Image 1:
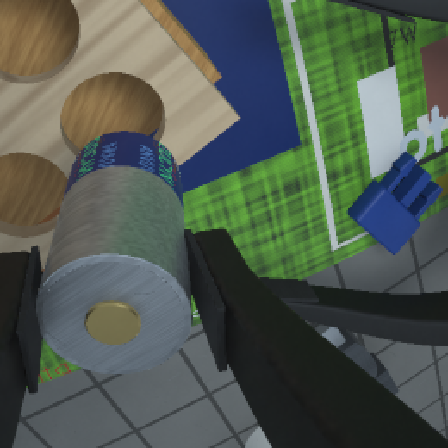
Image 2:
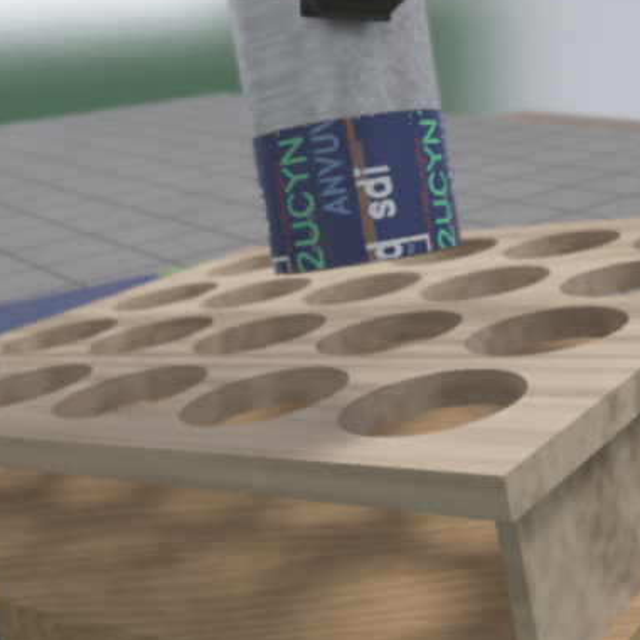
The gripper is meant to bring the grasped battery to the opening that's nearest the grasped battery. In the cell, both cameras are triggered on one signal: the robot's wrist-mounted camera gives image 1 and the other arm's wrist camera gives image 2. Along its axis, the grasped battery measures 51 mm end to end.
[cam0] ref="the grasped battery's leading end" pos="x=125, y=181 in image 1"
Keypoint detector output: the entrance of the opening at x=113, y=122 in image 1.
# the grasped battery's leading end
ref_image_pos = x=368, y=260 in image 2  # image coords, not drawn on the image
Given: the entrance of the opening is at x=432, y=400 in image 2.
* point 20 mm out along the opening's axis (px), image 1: x=119, y=158
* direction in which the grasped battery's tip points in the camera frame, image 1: [0.05, -0.38, 0.92]
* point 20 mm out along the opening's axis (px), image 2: x=405, y=265
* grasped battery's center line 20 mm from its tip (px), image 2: x=345, y=115
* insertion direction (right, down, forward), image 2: [0.19, 0.96, 0.21]
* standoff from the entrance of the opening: 22 mm
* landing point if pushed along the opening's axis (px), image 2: x=400, y=411
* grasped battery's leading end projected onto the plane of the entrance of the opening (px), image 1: x=118, y=139

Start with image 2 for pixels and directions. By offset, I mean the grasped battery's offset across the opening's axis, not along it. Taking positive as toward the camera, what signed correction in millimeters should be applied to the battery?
-2 mm

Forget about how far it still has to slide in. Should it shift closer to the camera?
No

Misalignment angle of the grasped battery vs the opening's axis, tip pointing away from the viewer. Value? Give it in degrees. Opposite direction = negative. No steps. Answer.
-8

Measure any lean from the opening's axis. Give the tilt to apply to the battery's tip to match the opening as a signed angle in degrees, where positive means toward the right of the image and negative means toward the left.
+2°

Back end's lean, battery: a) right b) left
a

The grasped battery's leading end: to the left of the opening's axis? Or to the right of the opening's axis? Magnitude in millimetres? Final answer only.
5 mm left
